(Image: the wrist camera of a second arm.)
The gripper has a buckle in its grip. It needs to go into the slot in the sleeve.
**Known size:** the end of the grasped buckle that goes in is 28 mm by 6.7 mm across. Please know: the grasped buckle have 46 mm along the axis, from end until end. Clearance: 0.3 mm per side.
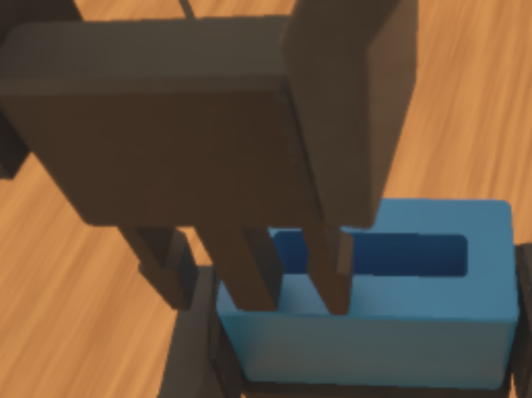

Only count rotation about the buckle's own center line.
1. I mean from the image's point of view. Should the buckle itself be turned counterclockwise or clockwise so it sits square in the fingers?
Clockwise
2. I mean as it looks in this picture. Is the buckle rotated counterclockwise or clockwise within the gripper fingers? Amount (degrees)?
Counterclockwise, 9°
